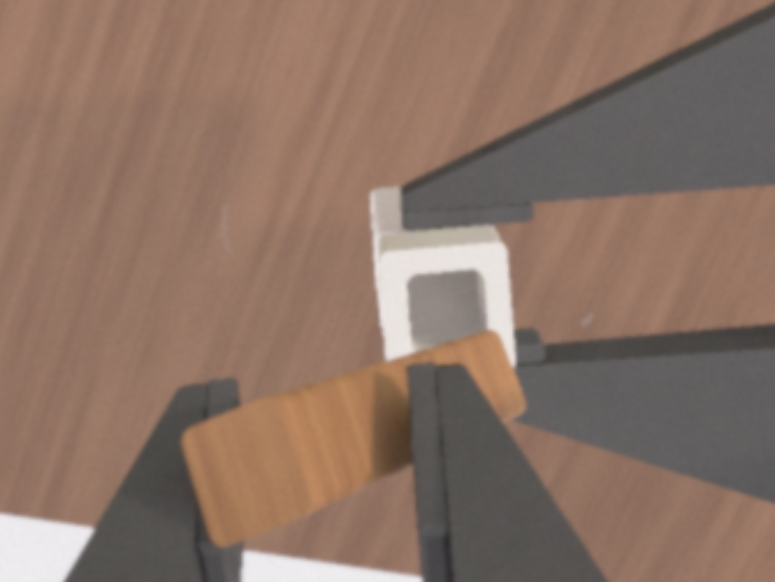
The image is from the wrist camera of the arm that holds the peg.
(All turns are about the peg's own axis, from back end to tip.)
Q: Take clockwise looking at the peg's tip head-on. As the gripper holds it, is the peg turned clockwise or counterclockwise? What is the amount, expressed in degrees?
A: 17 deg clockwise

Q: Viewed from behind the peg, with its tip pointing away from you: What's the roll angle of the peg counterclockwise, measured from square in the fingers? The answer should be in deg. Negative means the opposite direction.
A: 17
